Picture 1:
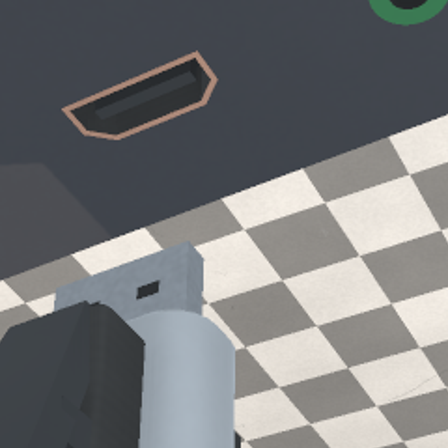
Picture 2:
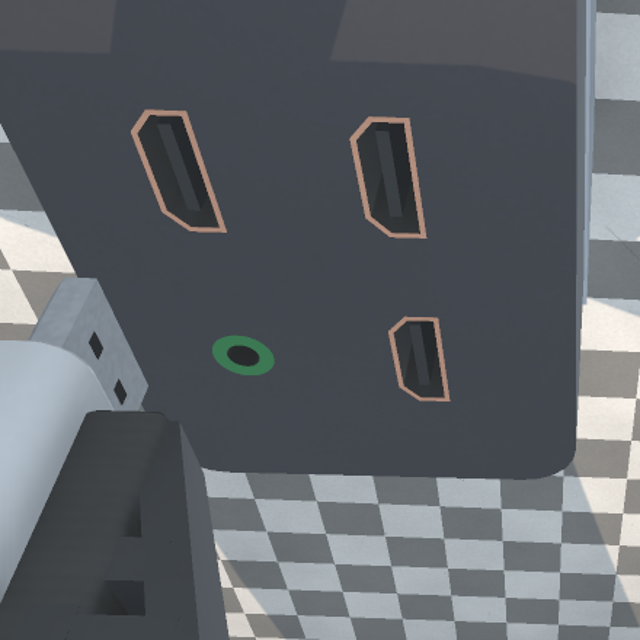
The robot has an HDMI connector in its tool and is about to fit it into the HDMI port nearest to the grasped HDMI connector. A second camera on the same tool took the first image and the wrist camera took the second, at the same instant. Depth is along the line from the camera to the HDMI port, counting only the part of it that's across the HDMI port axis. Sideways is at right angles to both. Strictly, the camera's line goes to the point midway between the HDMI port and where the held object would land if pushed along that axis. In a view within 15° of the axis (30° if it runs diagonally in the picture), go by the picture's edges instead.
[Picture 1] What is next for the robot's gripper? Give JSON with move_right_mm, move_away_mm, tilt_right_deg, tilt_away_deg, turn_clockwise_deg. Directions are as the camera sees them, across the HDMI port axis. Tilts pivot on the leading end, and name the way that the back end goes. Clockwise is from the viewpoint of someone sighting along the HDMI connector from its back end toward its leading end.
{"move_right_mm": -0.2, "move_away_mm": -0.2, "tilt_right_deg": 0, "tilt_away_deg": 0, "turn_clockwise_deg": 0}
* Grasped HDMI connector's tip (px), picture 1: (134, 277)
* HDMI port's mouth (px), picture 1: (144, 101)
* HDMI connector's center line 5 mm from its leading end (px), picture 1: (131, 321)
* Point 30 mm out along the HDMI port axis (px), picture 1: (127, 343)
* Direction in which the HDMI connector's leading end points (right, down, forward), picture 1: [0.00, -0.83, 0.55]
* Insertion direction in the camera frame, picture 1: [0.00, -0.83, 0.55]
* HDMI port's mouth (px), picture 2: (177, 173)
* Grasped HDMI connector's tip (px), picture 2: (99, 332)
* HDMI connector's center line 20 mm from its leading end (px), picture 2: (7, 525)
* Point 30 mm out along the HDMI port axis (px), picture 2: (71, 398)
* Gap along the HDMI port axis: 22 mm
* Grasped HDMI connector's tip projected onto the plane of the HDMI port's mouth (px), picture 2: (174, 174)
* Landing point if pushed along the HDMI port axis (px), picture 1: (146, 103)
